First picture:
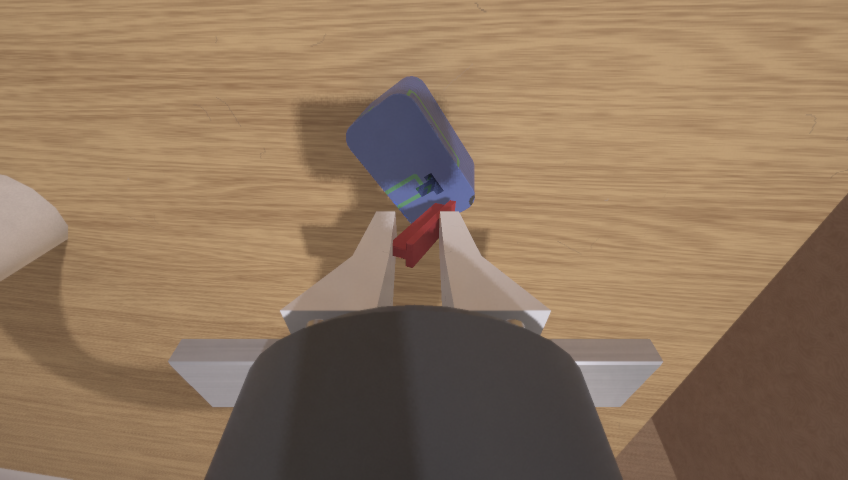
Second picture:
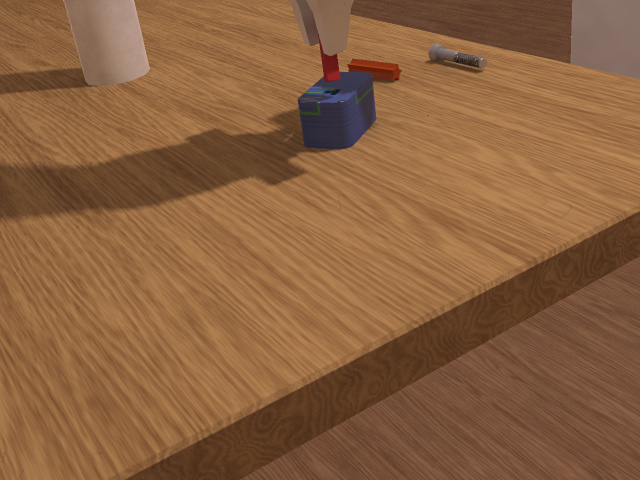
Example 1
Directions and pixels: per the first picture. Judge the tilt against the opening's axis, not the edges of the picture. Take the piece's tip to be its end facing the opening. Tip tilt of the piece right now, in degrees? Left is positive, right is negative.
-18.1°
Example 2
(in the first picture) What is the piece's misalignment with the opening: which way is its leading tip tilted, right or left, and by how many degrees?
Right, 18.1 degrees
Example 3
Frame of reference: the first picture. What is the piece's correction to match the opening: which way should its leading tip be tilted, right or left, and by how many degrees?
Left, 18.1 degrees
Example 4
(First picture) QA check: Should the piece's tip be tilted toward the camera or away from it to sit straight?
The tip should be tilted 7.4° toward the camera.
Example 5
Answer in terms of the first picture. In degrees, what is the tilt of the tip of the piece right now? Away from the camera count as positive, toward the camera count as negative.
+7.4°
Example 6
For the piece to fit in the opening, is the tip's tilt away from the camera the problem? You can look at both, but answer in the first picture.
Yes
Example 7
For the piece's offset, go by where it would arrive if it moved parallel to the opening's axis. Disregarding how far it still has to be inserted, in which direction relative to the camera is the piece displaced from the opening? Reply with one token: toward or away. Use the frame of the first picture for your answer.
away
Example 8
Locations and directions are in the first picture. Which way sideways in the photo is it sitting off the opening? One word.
right
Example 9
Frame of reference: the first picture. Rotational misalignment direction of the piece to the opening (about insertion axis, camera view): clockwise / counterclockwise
clockwise
